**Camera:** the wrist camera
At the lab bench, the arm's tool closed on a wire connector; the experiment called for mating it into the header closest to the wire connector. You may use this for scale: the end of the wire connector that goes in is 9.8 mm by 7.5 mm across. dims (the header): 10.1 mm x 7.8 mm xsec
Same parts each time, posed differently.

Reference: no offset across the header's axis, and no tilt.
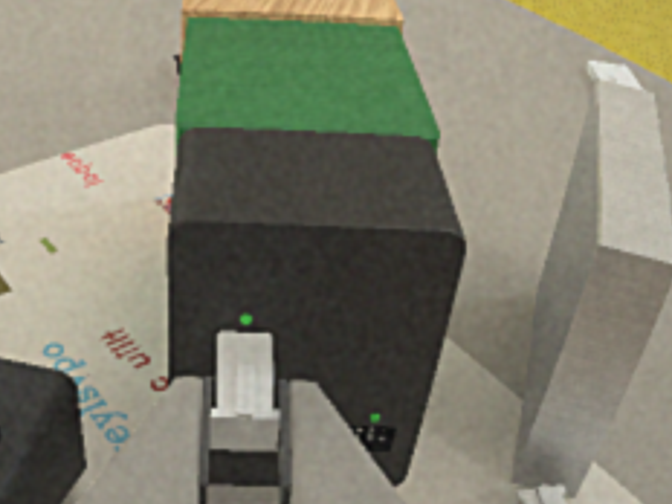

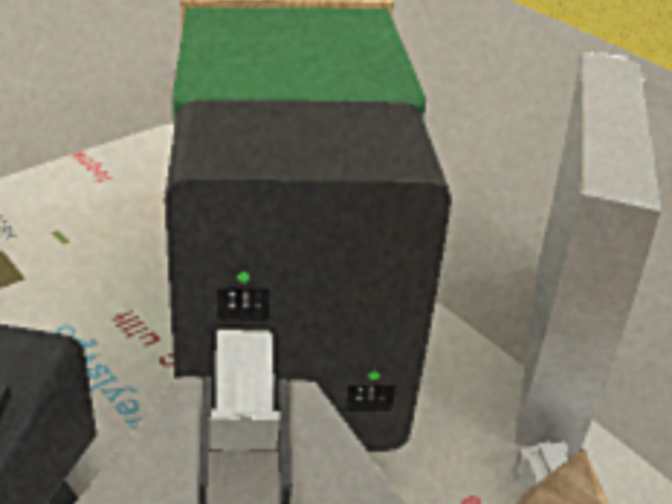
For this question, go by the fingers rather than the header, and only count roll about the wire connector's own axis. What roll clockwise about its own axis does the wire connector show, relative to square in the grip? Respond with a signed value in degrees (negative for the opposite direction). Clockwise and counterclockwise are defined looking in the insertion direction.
0

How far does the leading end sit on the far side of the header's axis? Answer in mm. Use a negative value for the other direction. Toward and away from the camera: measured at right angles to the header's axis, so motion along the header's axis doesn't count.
1

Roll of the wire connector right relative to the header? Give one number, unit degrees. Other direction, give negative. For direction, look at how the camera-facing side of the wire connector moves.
2
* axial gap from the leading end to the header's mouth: 10 mm

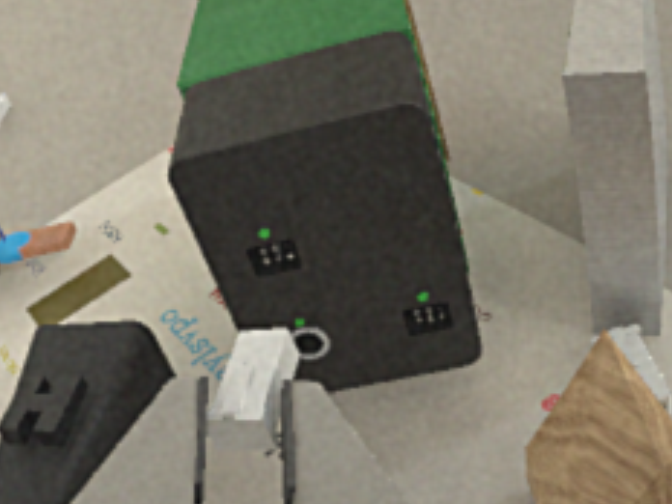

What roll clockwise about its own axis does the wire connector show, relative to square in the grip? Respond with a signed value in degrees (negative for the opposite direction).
-23

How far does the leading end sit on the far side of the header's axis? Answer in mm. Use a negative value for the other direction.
0

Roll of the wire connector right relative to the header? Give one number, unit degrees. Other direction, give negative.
-1
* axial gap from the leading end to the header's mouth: 25 mm

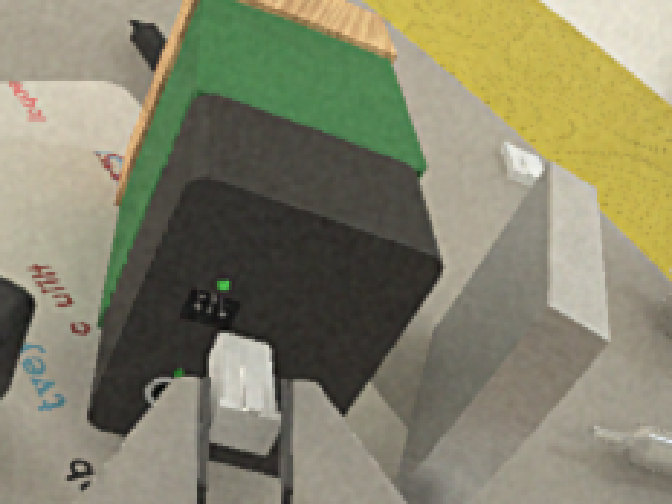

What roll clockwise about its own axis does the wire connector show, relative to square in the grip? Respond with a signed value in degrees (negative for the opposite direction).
18

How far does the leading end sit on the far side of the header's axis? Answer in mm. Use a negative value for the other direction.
3

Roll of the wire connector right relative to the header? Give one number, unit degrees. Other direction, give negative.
-2
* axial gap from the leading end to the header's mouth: 9 mm

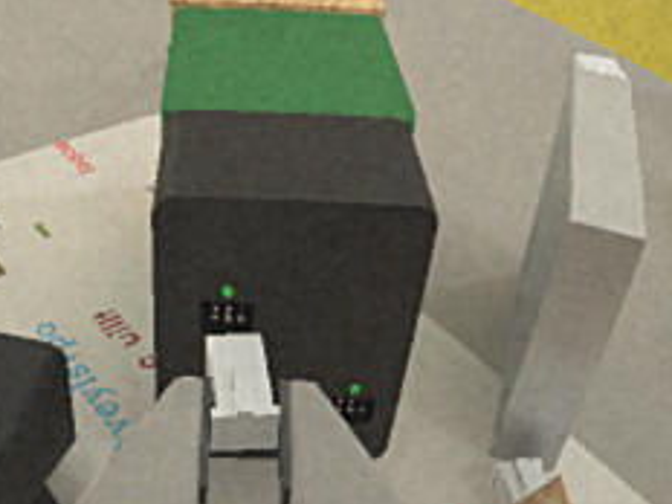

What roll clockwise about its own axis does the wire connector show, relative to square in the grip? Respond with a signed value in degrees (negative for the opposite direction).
0

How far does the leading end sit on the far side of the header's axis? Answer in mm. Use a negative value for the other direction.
0

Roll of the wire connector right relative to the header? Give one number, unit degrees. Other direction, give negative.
0
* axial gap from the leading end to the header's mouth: 9 mm

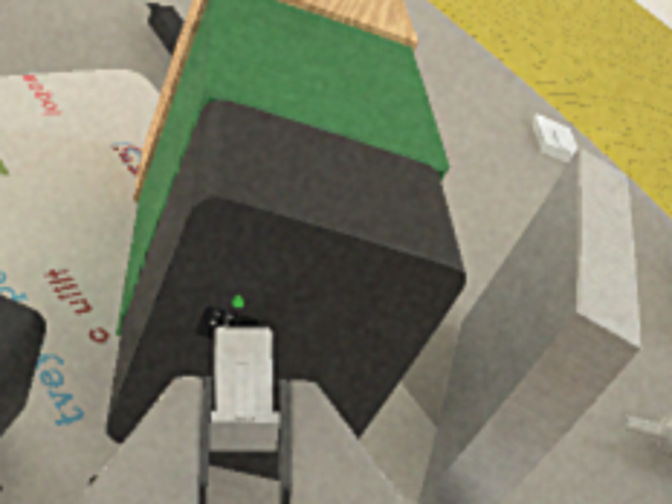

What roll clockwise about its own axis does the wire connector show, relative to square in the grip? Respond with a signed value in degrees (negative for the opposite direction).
0

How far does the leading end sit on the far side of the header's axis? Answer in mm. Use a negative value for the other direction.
1

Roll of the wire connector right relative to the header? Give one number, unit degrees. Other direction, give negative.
-17
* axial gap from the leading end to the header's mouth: 3 mm
